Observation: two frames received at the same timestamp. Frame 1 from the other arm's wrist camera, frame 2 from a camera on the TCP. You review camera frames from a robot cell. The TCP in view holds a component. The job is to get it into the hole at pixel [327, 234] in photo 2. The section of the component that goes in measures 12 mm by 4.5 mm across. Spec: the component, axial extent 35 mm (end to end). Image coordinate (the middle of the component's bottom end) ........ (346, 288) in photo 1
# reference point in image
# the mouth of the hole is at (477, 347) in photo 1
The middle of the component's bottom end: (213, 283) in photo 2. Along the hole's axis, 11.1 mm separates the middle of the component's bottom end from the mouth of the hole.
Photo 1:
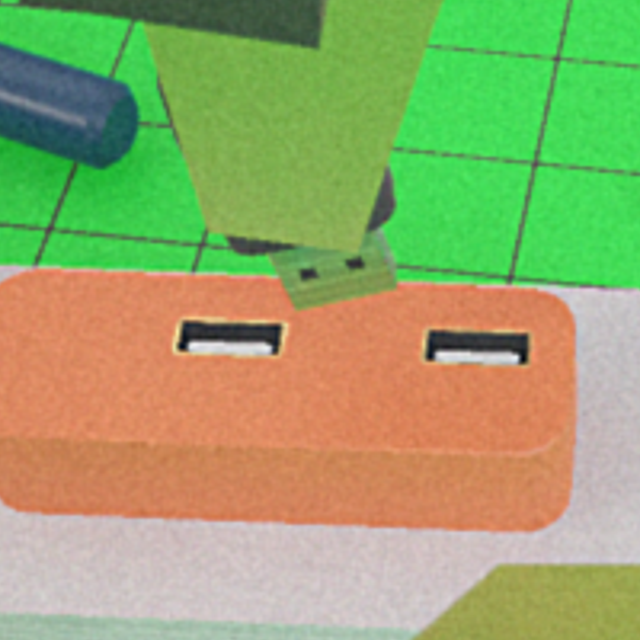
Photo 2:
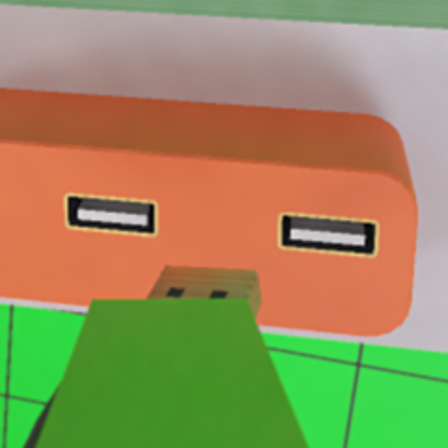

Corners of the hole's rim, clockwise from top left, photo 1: (427, 329), (530, 333), (527, 365), (423, 361)
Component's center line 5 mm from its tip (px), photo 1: (333, 258)
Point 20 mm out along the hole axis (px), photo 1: (466, 234)
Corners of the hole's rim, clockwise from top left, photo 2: (281, 214), (376, 222), (374, 255), (280, 246)
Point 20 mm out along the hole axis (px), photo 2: (333, 339)
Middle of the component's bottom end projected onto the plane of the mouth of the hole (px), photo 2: (221, 231)
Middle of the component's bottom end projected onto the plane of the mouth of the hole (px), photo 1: (357, 349)
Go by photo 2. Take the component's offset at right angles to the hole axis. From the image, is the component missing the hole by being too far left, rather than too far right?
Yes
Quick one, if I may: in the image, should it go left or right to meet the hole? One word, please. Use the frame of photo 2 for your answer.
right
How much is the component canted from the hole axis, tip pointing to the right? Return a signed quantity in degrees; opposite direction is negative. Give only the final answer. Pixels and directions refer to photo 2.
10.7
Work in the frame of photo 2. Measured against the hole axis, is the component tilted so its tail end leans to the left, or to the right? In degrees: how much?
10.7° left
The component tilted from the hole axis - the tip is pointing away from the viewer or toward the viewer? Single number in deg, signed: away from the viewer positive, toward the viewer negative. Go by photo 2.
1.2
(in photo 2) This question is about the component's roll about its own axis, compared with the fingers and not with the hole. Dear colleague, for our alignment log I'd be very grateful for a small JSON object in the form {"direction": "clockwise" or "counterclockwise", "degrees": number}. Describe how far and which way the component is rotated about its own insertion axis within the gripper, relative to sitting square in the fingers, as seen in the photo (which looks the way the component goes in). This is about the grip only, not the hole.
{"direction": "counterclockwise", "degrees": 10.6}
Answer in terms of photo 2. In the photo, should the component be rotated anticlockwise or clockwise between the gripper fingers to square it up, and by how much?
It should be rotated 10.6° clockwise between the fingers.
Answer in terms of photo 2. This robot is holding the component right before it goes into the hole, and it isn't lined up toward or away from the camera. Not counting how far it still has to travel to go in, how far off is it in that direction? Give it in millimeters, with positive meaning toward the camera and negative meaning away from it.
-1.1 mm
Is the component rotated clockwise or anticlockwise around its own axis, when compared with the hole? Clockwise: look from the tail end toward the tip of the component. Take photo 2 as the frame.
Anticlockwise
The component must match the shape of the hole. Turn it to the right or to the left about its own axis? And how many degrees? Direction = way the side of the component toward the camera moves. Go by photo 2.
10.1° right
